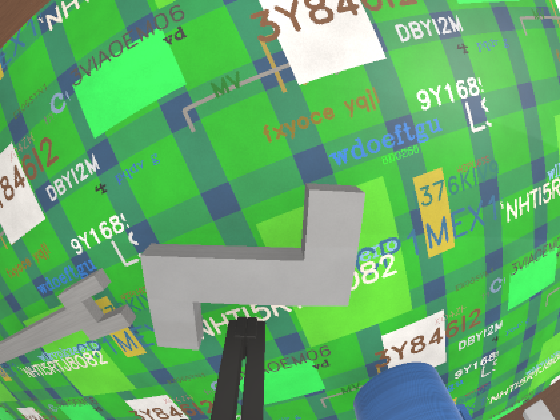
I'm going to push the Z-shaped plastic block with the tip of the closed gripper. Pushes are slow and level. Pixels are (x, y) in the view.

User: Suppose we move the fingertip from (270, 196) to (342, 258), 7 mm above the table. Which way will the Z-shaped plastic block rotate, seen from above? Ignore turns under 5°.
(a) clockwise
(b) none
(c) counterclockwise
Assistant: a
